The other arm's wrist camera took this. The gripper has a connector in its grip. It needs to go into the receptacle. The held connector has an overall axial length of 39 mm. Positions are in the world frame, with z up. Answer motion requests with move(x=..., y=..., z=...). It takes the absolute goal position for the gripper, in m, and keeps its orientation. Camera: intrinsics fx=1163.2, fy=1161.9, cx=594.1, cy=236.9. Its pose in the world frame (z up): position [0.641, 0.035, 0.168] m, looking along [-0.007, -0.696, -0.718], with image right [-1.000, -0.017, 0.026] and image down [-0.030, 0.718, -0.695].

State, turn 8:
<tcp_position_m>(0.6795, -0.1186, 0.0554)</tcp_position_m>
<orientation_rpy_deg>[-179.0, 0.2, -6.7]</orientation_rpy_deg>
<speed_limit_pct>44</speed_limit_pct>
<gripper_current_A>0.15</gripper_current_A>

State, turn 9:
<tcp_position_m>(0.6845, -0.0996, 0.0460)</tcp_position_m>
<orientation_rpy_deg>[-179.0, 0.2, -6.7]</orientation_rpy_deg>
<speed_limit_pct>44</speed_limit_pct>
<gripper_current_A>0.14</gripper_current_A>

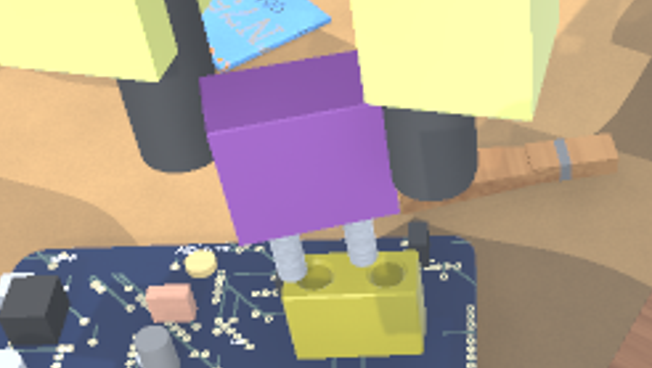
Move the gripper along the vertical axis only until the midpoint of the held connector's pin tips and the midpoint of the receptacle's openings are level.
move(x=0.6845, y=-0.0996, z=0.0453)
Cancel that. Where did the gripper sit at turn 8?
(0.6795, -0.1186, 0.0554)
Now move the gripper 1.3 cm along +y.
move(x=0.6845, y=-0.0866, z=0.0460)
